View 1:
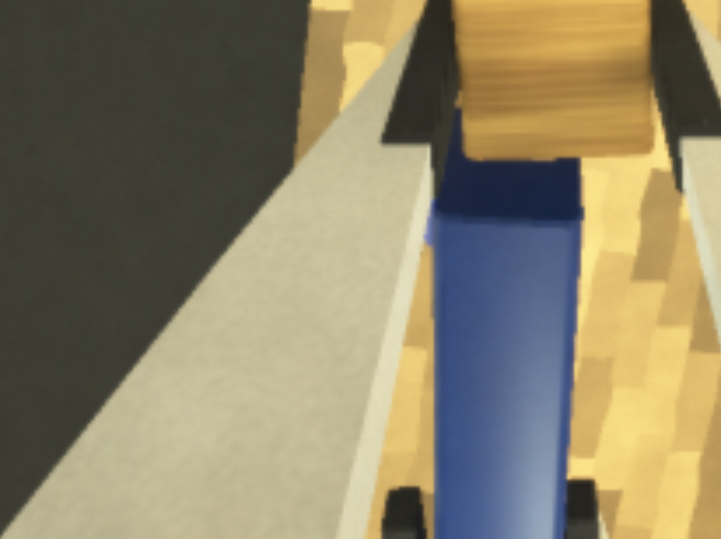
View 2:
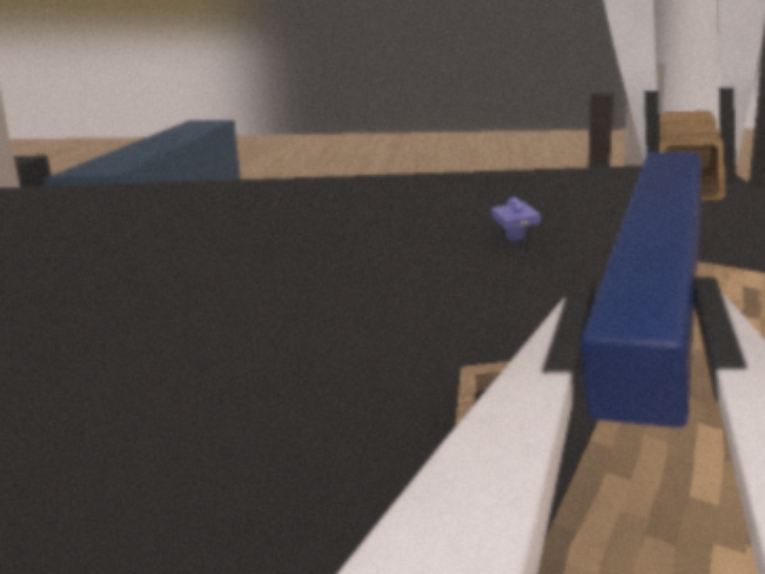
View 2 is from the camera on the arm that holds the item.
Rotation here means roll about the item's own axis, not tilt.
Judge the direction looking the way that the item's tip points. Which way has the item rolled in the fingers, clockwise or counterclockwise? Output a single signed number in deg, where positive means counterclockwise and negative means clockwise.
+1
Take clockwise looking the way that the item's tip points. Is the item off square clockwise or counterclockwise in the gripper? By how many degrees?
1° counterclockwise
